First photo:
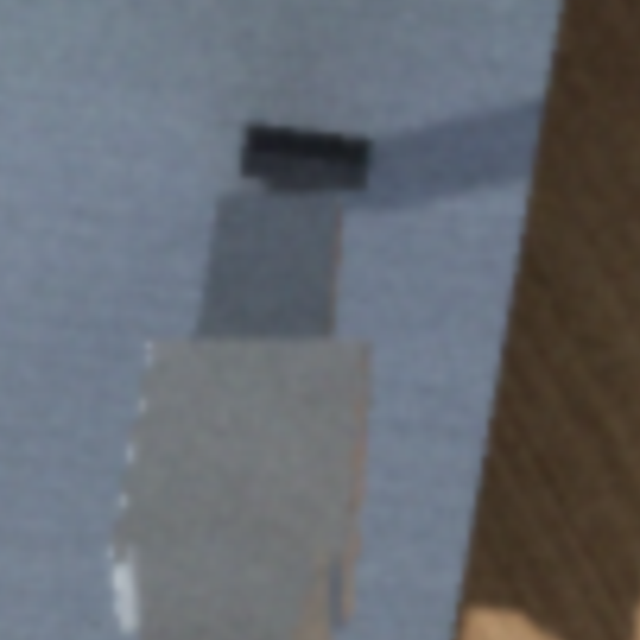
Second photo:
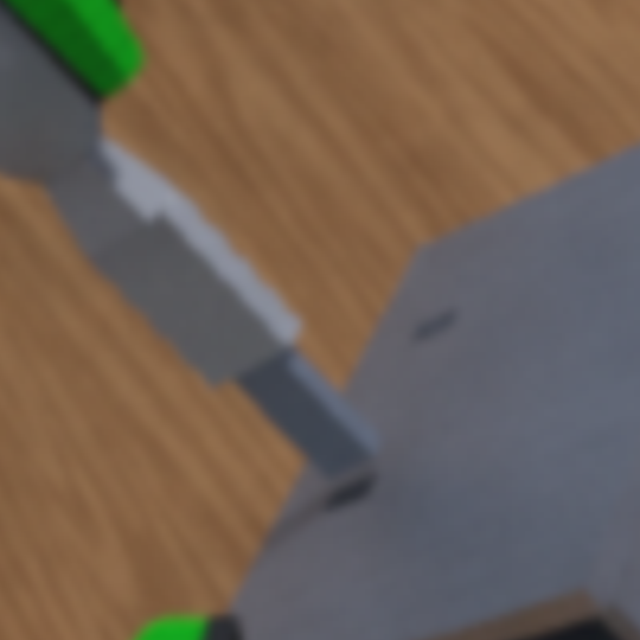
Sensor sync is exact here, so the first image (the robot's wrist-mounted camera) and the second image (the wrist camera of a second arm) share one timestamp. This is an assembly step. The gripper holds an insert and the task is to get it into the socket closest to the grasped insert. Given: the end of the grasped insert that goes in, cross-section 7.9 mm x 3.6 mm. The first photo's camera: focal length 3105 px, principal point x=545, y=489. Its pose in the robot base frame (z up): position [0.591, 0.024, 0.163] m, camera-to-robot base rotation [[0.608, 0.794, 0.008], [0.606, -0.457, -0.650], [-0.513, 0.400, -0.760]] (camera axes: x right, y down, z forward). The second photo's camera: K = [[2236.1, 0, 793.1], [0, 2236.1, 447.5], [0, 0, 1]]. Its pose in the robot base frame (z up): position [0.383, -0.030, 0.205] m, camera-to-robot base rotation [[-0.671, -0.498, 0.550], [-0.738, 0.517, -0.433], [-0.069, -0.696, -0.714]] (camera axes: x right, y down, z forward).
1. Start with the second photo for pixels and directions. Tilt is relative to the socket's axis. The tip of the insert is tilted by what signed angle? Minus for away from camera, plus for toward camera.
+2°

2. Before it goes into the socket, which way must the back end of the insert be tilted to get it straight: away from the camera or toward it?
The back end must be tilted 2° toward the camera.

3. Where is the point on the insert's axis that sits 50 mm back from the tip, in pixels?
x=63, y=151

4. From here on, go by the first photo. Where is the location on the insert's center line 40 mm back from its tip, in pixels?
x=229, y=604

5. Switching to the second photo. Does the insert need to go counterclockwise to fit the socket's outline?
No

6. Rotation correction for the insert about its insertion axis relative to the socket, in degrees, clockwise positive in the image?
+9

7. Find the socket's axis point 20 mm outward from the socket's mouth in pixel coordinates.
x=235, y=384

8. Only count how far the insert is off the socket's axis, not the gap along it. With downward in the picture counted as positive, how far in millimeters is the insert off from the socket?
-3.2 mm

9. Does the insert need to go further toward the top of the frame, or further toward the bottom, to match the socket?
Further toward the bottom

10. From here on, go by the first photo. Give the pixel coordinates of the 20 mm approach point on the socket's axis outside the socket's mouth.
x=289, y=314

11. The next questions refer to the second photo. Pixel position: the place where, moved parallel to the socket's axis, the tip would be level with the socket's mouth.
x=366, y=472

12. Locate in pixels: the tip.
x=354, y=460

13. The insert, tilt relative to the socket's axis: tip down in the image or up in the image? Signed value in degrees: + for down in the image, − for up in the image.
+3

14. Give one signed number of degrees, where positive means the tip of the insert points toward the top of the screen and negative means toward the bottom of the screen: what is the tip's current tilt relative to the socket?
-3

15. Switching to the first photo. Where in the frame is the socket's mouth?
x=305, y=157

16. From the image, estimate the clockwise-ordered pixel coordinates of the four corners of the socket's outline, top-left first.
x=245, y=121, x=373, y=138, x=365, y=192, x=238, y=176

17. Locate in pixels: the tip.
x=280, y=216

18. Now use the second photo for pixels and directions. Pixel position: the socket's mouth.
x=350, y=493

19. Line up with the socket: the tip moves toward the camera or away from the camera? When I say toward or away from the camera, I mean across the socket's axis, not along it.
Toward

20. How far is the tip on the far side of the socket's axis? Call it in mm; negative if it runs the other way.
+1.3

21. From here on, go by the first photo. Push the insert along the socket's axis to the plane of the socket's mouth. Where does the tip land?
x=282, y=199

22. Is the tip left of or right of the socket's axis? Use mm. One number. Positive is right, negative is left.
-1.2

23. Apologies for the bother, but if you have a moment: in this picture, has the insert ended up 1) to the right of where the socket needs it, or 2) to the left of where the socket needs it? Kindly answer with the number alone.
2
